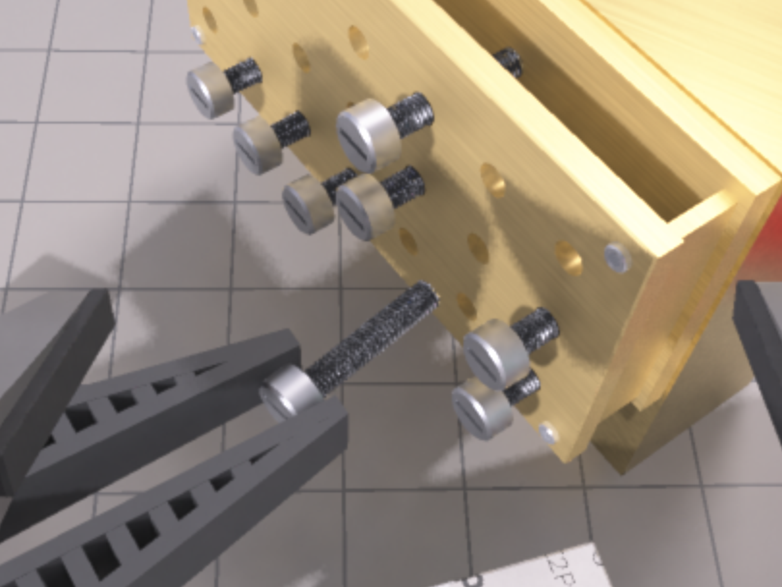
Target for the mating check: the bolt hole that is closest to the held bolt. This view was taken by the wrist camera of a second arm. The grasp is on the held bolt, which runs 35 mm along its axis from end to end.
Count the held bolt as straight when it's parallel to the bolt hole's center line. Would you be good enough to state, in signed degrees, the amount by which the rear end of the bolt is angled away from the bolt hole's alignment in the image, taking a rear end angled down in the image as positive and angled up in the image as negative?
+7°
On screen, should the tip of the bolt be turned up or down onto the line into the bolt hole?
down
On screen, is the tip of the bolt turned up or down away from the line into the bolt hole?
up
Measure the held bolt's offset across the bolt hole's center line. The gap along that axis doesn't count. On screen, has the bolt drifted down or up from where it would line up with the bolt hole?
Down
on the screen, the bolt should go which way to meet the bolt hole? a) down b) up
b
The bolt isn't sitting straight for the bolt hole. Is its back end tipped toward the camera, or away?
Toward
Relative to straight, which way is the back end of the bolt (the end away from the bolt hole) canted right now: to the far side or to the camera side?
Camera side
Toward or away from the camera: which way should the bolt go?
Toward the camera
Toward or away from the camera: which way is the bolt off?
Away from the camera
